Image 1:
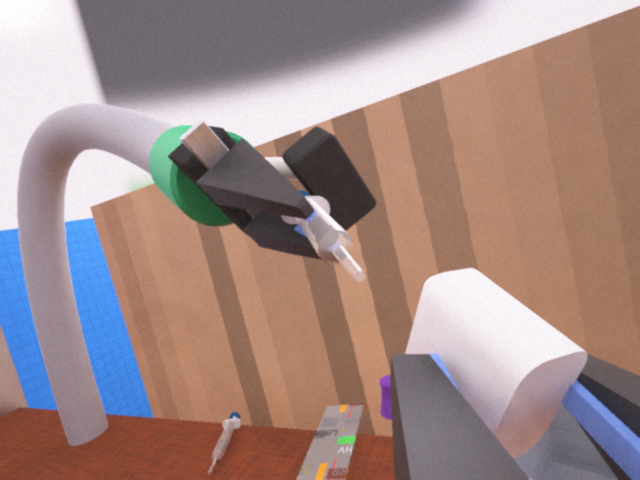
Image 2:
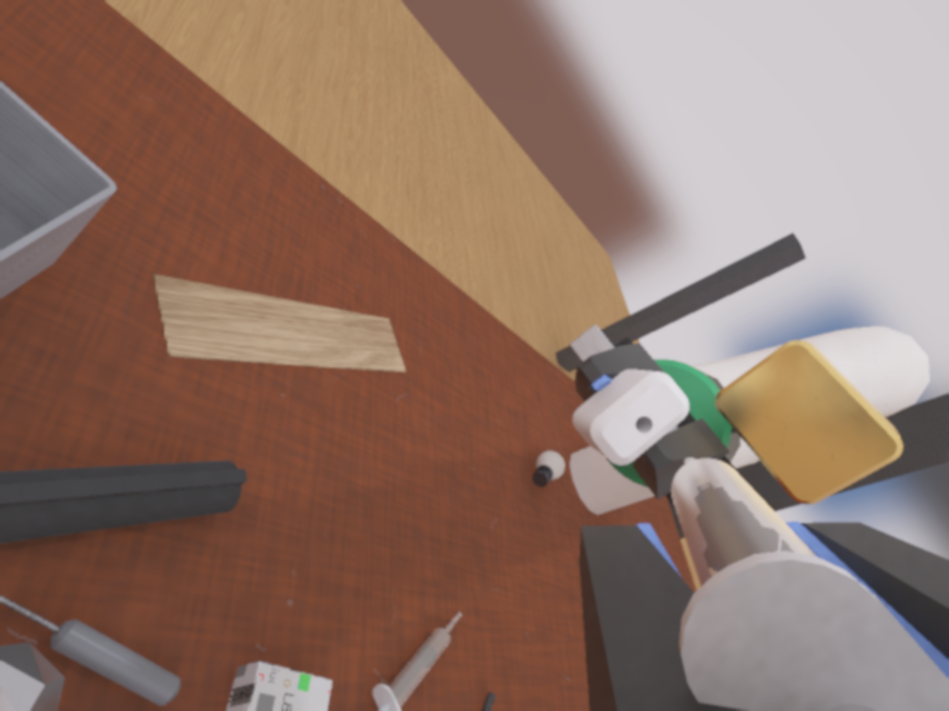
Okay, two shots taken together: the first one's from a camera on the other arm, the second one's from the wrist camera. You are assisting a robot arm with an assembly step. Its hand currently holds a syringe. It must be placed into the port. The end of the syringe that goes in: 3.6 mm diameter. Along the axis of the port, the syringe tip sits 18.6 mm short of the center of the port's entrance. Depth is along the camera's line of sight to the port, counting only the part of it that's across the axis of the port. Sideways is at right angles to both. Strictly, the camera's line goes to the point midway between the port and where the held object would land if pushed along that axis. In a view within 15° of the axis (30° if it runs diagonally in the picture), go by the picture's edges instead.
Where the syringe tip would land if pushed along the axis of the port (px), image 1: (400, 326)
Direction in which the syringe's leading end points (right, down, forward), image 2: [0.27, 0.00, 0.96]
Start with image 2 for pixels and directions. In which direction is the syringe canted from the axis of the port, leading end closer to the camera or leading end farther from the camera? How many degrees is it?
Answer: 14.9° farther
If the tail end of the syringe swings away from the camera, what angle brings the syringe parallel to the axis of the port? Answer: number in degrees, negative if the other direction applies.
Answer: +14.9
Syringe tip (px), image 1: (359, 276)
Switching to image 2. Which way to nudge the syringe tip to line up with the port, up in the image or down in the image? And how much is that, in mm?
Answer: 3.8 mm up
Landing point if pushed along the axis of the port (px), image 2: (659, 448)
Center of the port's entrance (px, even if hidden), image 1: (428, 316)
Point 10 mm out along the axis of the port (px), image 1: (402, 289)
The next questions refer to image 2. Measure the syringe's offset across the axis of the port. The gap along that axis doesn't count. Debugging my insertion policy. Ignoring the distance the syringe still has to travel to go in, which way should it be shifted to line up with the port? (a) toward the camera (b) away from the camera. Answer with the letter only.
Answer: a
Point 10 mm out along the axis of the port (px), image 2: (658, 430)
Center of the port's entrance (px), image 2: (644, 424)
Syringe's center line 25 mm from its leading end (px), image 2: (708, 494)
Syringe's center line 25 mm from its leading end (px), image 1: (335, 246)
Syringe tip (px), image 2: (690, 464)
